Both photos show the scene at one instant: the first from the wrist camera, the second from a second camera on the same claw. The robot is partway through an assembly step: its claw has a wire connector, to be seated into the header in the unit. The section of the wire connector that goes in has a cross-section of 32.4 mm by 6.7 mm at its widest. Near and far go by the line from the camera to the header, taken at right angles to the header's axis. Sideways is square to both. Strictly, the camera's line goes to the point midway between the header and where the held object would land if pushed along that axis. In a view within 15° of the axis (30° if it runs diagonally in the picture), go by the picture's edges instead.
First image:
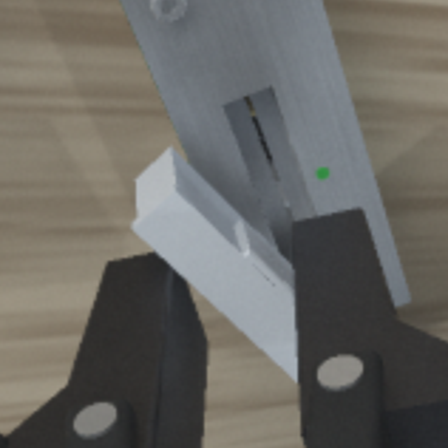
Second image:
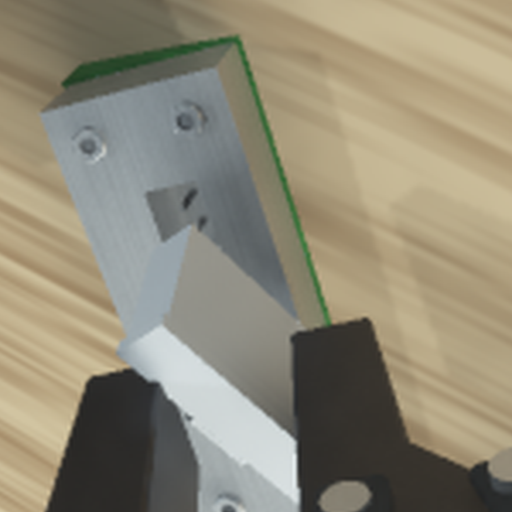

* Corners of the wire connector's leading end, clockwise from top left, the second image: (152, 248), (192, 221), (364, 381), (324, 402)
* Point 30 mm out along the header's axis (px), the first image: (333, 315)
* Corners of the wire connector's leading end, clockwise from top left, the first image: (135, 178), (170, 145), (325, 297), (290, 327)
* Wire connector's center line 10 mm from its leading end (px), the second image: (252, 372)
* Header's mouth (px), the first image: (281, 188)
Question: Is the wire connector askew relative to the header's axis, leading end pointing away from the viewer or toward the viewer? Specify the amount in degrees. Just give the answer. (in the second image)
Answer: 10° toward
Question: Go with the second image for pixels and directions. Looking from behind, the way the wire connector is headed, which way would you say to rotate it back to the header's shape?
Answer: Clockwise.
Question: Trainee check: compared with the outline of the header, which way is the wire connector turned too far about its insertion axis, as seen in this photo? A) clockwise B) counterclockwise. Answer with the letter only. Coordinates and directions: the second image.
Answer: B
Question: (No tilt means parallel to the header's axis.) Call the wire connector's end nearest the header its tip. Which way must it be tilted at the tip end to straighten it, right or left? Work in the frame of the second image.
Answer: right
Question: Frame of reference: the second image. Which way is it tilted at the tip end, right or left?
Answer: left
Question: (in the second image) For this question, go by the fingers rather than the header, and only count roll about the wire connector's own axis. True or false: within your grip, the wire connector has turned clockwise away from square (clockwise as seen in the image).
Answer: False
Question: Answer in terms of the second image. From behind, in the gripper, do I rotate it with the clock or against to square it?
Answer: with
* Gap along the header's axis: 8.0 mm
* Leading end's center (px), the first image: (233, 240)
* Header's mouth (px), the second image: (210, 298)
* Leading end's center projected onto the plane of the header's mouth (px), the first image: (223, 209)
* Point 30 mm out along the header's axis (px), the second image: (148, 423)
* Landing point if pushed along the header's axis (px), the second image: (274, 287)
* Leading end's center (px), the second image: (262, 317)
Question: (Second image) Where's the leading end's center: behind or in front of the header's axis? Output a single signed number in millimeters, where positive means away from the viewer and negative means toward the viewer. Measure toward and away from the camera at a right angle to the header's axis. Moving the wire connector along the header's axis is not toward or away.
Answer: -5.5
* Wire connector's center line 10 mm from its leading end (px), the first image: (240, 269)
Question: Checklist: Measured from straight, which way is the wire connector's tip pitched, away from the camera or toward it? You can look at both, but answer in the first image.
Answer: The tip is pitched 13° away from the camera.
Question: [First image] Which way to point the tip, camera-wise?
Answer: Toward the camera.
